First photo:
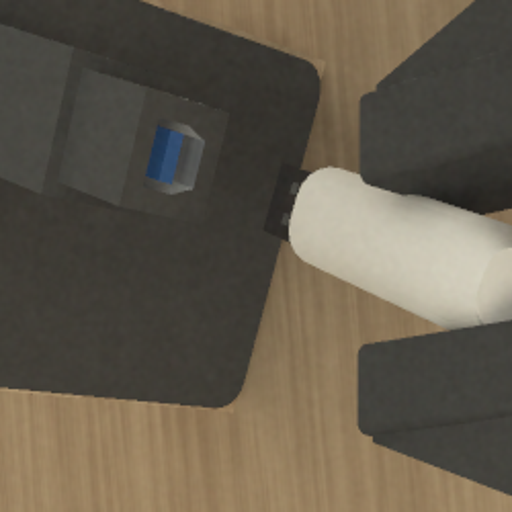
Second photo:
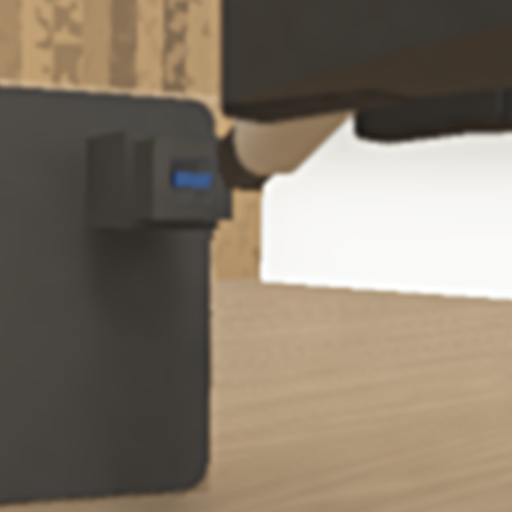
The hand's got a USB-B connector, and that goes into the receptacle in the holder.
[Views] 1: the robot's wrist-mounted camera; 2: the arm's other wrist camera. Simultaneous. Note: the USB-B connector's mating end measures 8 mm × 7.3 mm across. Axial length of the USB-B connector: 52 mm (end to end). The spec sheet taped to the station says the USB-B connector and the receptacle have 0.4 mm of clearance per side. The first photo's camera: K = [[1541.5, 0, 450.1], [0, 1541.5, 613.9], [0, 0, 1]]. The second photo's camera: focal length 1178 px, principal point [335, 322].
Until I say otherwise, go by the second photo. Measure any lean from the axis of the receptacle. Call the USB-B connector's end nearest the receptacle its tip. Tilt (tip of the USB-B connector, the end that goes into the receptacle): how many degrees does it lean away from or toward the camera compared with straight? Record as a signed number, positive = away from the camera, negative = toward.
-3°
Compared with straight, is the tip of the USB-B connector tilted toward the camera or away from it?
The tip is tilted 3° toward the camera.
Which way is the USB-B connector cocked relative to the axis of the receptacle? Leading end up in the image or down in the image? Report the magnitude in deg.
down, 21°
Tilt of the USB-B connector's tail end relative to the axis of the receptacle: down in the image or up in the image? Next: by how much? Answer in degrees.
up, 21°
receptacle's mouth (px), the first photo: [175, 158]
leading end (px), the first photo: [299, 204]
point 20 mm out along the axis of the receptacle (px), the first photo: [281, 197]
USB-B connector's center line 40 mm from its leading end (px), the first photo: [459, 269]
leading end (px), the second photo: [241, 170]
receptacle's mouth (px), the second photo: [194, 179]
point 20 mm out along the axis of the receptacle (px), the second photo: [232, 177]
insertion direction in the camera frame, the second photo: [-0.41, -0.09, 0.91]
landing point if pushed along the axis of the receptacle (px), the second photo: [194, 173]
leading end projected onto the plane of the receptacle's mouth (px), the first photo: [168, 157]
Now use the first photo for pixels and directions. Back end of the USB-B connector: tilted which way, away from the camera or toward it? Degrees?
Toward the camera, 21°
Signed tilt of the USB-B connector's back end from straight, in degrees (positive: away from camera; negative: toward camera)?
-21°
